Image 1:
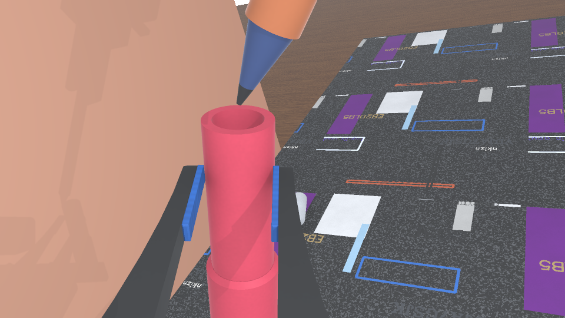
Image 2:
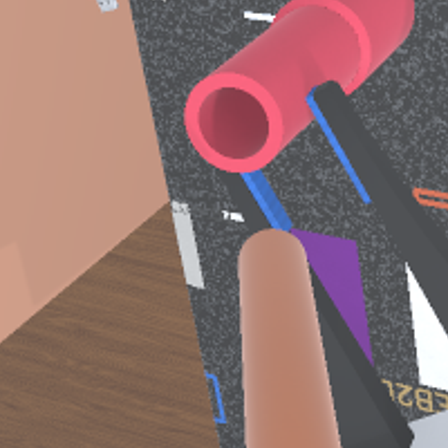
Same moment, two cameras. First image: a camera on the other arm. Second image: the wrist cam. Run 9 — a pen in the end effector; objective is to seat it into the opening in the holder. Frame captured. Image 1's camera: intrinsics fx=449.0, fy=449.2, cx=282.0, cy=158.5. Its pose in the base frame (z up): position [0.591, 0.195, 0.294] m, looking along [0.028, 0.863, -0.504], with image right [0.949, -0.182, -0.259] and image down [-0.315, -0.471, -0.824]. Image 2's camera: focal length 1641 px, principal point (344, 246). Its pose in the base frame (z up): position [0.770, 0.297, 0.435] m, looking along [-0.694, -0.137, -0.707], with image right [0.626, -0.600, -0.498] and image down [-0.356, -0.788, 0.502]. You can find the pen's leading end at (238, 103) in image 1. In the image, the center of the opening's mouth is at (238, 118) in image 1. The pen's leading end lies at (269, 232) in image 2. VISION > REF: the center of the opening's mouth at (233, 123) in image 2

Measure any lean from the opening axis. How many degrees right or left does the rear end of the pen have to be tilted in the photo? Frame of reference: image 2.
22° left.
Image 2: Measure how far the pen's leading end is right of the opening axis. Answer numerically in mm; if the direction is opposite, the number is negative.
9
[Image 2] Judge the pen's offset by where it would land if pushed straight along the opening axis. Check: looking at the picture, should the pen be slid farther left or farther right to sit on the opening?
Farther left
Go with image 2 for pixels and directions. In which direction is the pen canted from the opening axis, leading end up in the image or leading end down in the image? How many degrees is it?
Down, 8 degrees
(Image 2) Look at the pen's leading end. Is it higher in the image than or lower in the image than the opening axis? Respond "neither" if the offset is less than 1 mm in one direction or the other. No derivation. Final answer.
Lower
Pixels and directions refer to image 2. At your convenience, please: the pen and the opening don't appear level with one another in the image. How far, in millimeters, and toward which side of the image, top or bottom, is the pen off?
Toward the bottom, 13 mm
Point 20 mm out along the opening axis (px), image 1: (234, 27)
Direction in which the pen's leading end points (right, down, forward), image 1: [-0.40, 0.77, 0.49]
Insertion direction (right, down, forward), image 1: [-0.02, 0.88, 0.48]
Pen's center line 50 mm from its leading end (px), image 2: (281, 340)
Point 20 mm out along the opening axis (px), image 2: (183, 167)
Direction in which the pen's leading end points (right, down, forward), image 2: [-0.07, -0.28, 0.96]
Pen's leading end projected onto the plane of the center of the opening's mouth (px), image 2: (291, 209)
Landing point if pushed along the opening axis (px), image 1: (240, 152)
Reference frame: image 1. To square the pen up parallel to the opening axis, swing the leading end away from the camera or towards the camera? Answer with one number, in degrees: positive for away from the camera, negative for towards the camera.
-6
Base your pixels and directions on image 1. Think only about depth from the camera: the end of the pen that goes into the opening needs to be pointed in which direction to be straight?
Toward the camera
